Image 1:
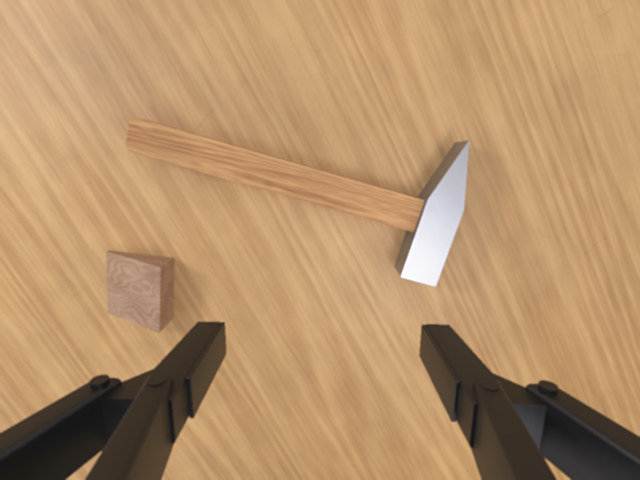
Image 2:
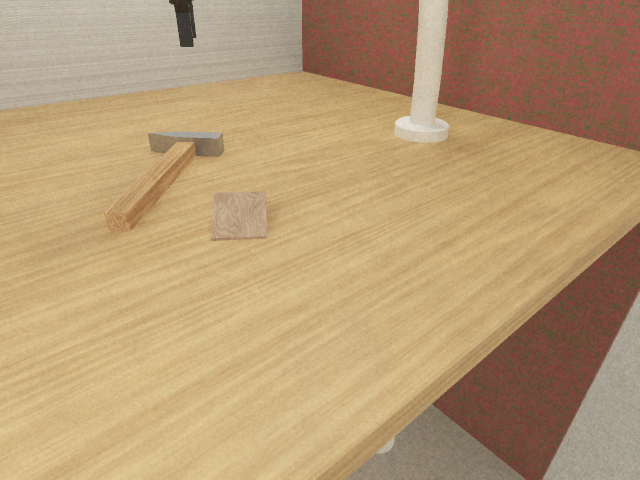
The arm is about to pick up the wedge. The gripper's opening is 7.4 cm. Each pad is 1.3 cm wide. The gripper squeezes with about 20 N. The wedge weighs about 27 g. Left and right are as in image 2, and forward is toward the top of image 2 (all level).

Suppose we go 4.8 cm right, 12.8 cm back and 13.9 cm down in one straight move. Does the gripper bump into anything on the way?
No
